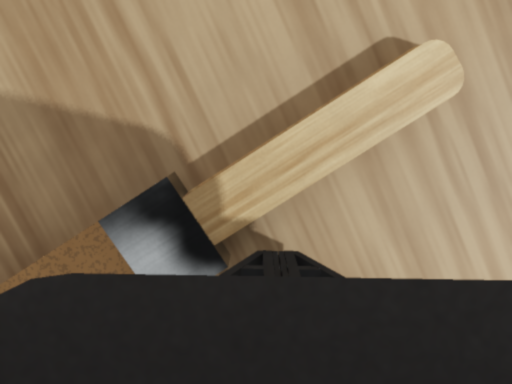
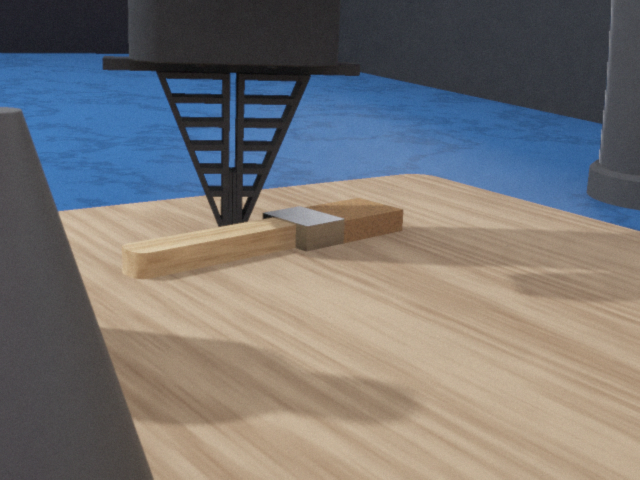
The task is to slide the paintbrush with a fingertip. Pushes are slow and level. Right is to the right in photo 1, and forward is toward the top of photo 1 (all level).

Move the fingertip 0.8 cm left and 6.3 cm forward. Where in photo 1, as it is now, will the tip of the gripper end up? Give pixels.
[251, 75]

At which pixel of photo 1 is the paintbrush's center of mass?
[200, 218]

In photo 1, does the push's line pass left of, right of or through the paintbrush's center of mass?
Right of it

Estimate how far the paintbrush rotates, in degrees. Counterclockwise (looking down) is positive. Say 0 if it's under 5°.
31
